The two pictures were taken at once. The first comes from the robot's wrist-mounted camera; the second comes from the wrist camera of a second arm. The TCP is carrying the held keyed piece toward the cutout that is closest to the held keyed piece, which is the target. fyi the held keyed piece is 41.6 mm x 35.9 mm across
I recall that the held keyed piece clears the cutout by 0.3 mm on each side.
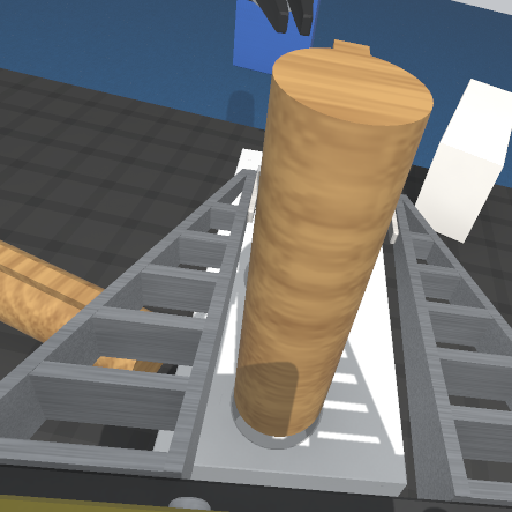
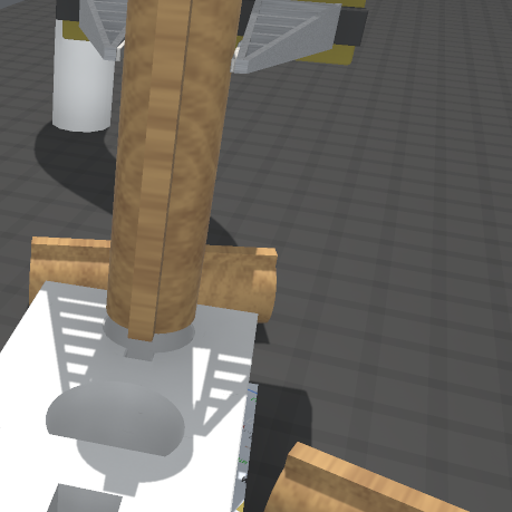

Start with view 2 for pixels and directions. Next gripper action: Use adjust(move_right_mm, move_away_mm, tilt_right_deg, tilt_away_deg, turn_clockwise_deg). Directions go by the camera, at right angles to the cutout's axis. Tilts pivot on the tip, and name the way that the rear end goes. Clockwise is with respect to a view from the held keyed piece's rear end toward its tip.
adjust(-0.1, 0.2, 0, 0, 0)
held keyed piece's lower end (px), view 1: [280, 390]
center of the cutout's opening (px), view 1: [277, 400]
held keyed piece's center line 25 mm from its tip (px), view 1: [288, 355]
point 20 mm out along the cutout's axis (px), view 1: [284, 374]
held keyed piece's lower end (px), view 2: [150, 310]
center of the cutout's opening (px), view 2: [148, 327]
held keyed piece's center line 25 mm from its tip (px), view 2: [156, 253]
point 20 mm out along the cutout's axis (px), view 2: [153, 283]
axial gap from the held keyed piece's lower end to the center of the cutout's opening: 8.1 mm
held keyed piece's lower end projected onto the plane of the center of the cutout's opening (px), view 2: [148, 327]
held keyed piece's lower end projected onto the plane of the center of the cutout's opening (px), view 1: [277, 400]
